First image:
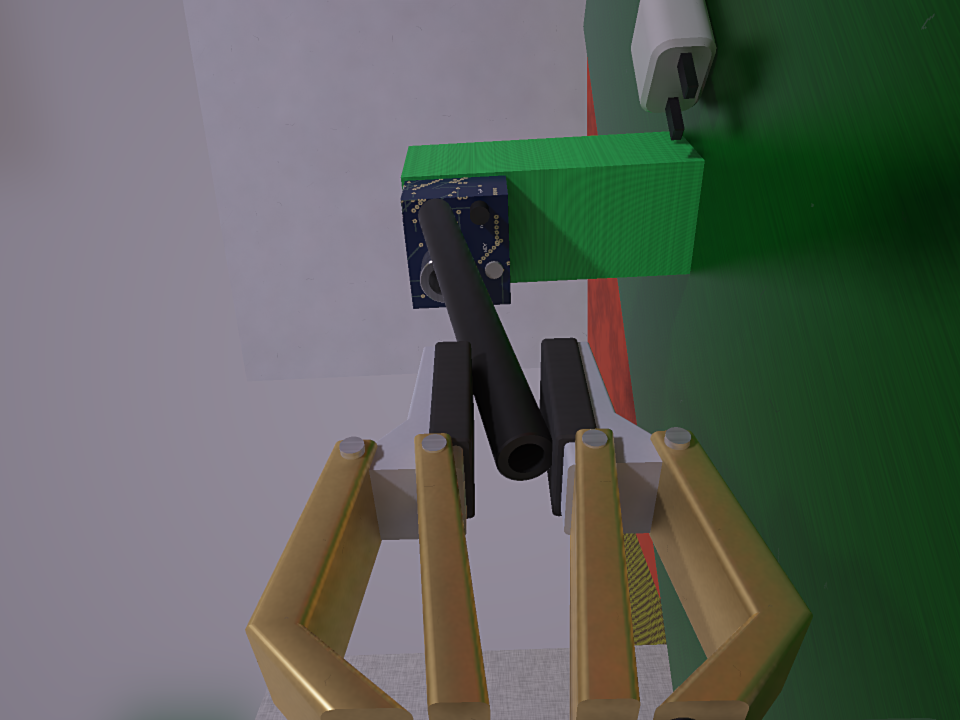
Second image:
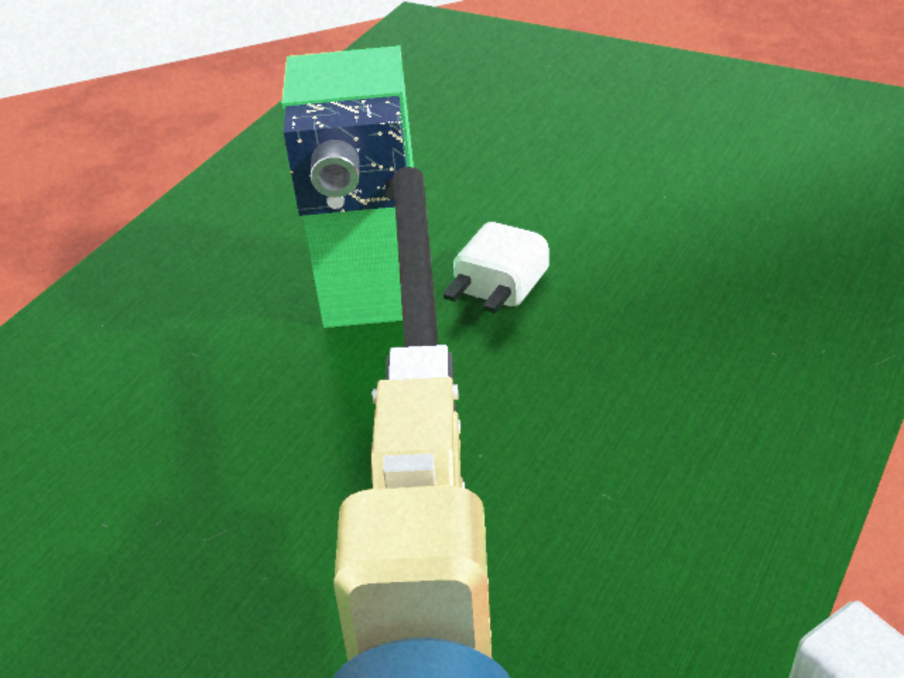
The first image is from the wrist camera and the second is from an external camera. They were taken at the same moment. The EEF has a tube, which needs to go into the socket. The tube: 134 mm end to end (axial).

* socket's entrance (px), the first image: [445, 280]
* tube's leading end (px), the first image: [435, 215]
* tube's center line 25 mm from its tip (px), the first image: [445, 242]
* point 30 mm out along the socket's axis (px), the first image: [442, 320]
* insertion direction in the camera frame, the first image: [0.00, -0.55, 0.83]
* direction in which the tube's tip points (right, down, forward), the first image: [-0.18, -0.53, 0.83]
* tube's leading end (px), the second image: [408, 178]
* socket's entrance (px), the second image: [334, 177]
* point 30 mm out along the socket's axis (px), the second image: [333, 218]
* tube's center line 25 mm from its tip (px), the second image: [411, 222]
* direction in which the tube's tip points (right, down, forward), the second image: [-0.08, -0.77, 0.64]
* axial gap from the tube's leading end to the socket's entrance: 7.3 mm
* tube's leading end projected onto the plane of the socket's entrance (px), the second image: [408, 168]
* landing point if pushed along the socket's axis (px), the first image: [436, 207]
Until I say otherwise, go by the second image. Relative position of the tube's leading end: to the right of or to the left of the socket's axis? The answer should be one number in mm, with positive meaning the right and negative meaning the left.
29.9
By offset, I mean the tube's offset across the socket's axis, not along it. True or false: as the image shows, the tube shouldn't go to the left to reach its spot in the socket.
False
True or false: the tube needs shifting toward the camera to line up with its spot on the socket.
False
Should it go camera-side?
No.
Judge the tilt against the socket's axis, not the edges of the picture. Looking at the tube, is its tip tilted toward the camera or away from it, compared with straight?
toward
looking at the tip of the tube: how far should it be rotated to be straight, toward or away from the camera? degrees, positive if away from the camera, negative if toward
+10°
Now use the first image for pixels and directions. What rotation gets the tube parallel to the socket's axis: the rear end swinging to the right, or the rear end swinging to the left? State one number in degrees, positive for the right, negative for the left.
-10
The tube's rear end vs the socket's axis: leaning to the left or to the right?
right
